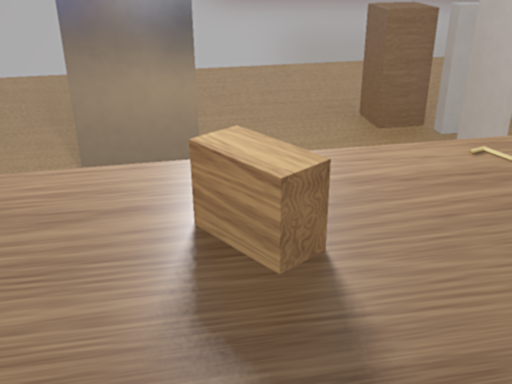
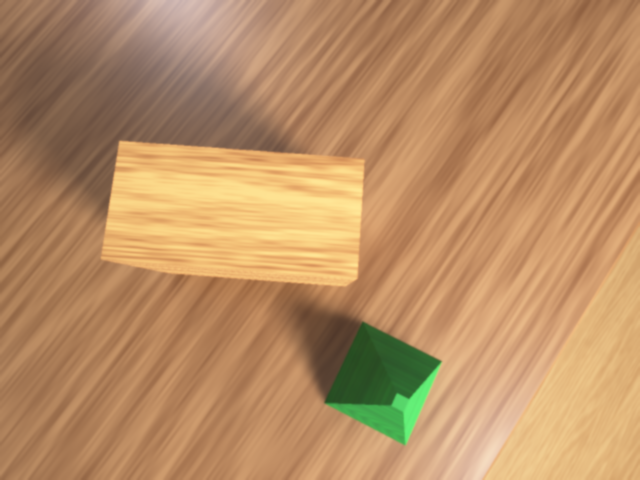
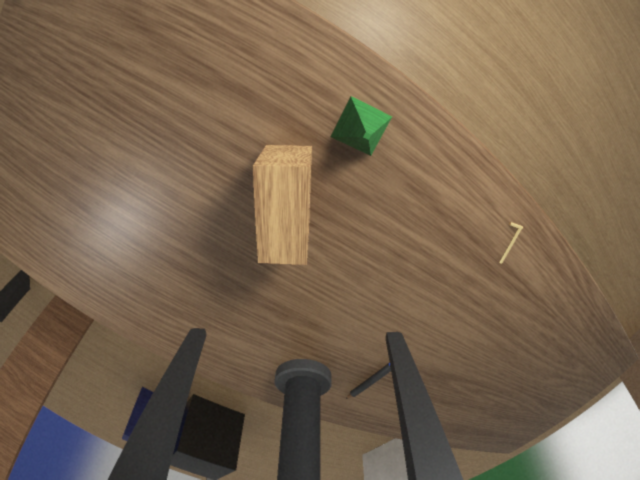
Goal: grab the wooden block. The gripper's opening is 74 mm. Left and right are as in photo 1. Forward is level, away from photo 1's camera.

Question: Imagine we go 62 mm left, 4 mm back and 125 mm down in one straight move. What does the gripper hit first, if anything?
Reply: Nothing
